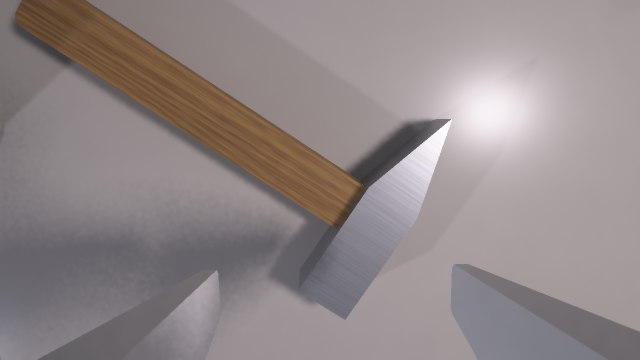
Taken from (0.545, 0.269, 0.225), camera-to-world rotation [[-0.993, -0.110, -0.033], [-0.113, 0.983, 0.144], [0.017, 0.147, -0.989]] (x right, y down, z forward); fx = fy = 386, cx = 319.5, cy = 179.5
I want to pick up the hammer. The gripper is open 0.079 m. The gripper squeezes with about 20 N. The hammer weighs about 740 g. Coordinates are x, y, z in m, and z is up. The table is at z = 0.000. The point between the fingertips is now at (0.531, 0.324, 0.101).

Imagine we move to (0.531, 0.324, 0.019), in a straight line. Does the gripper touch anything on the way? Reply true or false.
true
